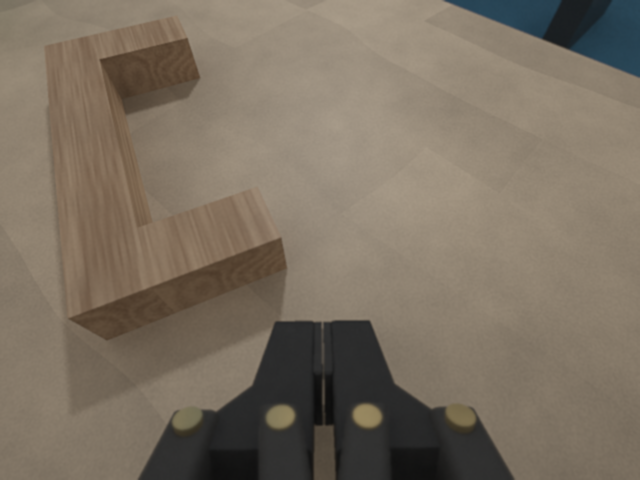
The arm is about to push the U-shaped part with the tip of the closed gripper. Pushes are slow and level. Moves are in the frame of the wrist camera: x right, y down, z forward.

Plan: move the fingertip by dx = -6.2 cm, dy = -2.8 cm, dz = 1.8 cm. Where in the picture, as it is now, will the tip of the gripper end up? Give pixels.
(116, 237)

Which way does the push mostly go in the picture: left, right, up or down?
left

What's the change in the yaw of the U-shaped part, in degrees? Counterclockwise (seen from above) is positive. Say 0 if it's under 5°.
-13

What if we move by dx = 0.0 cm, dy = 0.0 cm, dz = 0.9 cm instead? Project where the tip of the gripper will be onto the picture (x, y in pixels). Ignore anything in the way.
(322, 335)
